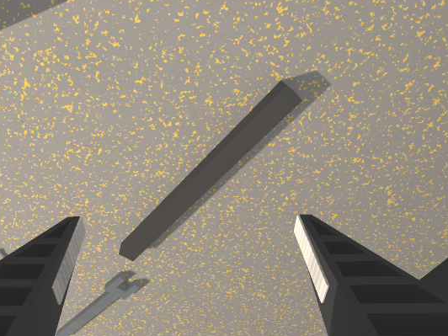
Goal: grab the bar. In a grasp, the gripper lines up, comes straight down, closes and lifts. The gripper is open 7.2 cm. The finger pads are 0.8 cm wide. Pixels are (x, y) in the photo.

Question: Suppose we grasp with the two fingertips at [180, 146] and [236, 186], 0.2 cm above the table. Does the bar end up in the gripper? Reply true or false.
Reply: true
